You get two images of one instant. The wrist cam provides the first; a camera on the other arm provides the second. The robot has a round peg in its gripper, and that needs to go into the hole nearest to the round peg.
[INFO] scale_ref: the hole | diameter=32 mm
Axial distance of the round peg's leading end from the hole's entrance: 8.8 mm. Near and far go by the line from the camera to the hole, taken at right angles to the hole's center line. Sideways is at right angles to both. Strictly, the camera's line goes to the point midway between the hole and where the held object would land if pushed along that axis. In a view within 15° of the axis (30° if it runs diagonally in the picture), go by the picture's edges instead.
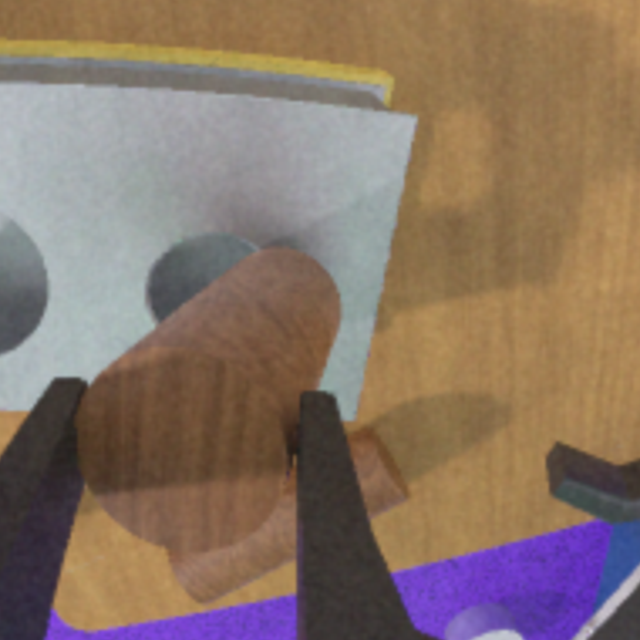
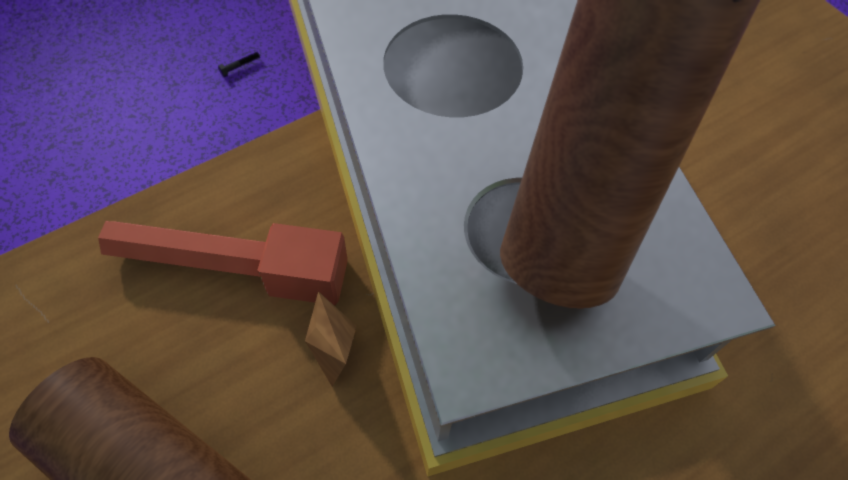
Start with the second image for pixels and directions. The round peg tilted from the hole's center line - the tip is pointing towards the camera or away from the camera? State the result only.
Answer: towards
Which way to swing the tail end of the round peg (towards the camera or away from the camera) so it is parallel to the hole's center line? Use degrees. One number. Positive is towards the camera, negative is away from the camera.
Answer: +21.8
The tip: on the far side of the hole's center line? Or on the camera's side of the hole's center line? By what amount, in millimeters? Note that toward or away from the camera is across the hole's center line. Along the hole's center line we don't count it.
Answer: camera's side, 12 mm
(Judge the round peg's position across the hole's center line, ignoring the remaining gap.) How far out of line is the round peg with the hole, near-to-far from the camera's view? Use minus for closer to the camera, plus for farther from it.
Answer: -12 mm
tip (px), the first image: (279, 309)
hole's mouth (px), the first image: (211, 294)
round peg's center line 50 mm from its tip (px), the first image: (236, 370)
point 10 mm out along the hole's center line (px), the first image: (212, 313)
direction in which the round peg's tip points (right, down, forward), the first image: [0.03, -0.30, 0.95]
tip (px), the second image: (560, 263)
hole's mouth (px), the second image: (526, 228)
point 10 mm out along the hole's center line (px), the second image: (532, 209)
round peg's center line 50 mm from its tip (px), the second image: (631, 82)
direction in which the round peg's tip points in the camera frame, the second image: [-0.16, 0.76, 0.63]
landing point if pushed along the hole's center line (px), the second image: (553, 279)
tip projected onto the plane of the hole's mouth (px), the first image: (275, 293)
